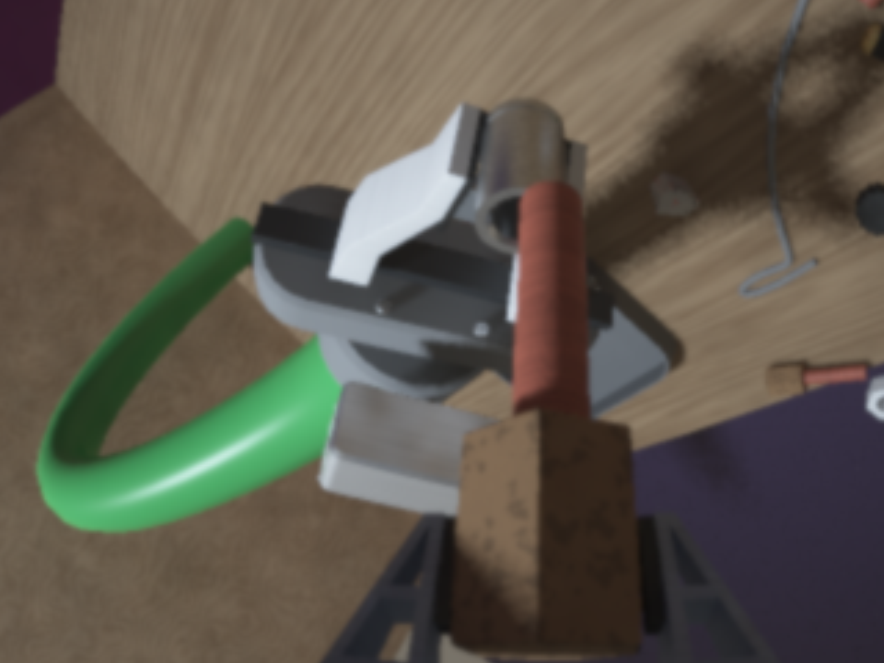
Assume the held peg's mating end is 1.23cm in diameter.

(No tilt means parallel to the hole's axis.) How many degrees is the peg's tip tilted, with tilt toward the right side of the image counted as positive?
2°
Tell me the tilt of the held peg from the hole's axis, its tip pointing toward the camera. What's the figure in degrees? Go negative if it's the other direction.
0
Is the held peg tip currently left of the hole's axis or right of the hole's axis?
Right
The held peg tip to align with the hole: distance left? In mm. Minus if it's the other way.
6.1
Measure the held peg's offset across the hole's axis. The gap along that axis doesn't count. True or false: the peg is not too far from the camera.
True
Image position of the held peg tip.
(551, 203)
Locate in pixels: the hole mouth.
(522, 222)
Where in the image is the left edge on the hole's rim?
(491, 223)
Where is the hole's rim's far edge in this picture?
(523, 244)
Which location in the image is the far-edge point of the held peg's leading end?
(551, 224)
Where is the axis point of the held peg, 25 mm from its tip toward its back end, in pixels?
(551, 302)
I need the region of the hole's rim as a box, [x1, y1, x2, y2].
[491, 199, 554, 244]
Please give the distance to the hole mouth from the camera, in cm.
13.6 cm
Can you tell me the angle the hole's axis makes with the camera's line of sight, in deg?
45
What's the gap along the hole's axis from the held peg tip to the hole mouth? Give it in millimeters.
5.3 mm
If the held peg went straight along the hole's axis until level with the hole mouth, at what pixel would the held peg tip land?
(551, 185)
